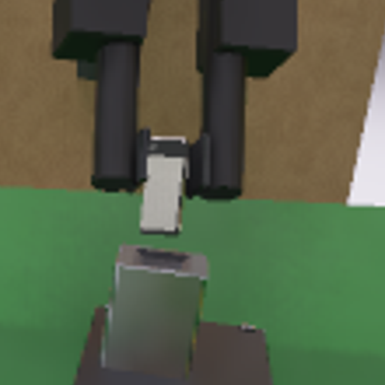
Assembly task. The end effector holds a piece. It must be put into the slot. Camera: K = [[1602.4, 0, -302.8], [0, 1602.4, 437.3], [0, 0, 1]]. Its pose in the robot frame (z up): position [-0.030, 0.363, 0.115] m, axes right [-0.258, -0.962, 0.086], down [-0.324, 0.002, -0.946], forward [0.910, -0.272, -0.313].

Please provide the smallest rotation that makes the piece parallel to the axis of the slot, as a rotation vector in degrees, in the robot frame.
[-2, -9, 0]

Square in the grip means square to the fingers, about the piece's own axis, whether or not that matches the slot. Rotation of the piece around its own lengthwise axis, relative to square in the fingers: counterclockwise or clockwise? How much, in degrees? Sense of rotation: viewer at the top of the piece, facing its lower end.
20.6° clockwise

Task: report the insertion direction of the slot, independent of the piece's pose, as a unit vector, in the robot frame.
[0.00, 0.00, -1.00]

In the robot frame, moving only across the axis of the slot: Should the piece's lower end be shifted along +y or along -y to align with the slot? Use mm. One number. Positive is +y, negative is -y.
-1.8

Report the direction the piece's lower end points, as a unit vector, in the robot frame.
[-0.16, 0.03, -0.99]

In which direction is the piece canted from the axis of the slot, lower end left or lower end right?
right

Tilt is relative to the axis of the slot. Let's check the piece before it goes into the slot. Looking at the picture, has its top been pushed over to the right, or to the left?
Left

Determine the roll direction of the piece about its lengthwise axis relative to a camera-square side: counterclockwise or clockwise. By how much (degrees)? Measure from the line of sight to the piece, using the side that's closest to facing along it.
2.7° clockwise

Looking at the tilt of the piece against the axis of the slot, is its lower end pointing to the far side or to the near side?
near side

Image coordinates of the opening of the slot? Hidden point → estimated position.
[162, 259]

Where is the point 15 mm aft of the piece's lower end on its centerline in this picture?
[166, 181]

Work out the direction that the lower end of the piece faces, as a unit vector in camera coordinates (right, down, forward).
[-0.07, 0.99, 0.16]

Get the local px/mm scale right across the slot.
3.6

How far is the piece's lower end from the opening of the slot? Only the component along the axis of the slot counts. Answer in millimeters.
6.9 mm

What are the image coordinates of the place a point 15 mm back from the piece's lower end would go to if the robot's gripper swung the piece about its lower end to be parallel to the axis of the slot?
[169, 181]

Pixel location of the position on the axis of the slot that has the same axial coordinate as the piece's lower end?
[166, 235]
